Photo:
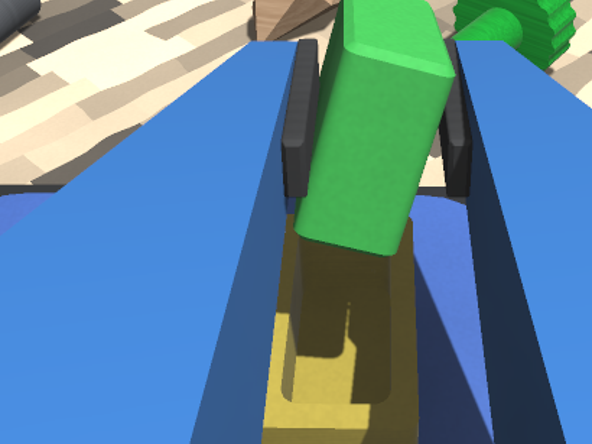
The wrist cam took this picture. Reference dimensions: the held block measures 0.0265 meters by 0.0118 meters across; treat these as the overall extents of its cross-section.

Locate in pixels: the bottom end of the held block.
[343, 195]
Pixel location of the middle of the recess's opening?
[340, 307]
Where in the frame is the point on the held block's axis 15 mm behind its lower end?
[376, 84]
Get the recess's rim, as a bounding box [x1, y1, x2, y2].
[279, 229, 391, 404]
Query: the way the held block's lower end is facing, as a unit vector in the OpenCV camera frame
[-0.27, 0.90, 0.34]
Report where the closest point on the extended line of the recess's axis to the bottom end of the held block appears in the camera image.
[337, 237]
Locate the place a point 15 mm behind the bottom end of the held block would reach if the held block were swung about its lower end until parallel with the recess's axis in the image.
[339, 95]
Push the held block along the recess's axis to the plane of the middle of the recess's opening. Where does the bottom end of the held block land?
[345, 264]
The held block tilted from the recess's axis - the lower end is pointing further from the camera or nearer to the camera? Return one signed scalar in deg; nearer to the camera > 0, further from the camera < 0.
14
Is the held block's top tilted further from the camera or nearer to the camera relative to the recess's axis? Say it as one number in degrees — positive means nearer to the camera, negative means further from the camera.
-14
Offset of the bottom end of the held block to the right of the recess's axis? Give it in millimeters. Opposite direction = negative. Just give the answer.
1
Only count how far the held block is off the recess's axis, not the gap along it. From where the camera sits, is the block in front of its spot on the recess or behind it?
behind
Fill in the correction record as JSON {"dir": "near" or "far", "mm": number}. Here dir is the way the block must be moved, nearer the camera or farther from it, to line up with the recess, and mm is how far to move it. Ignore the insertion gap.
{"dir": "near", "mm": 7}
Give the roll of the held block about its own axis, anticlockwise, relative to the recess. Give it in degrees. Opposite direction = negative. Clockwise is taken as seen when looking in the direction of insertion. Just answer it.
1
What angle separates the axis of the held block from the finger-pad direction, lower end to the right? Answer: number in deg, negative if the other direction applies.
-16
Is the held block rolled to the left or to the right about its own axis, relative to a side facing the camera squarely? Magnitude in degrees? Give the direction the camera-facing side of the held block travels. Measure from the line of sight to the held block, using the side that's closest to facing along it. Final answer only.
8° right
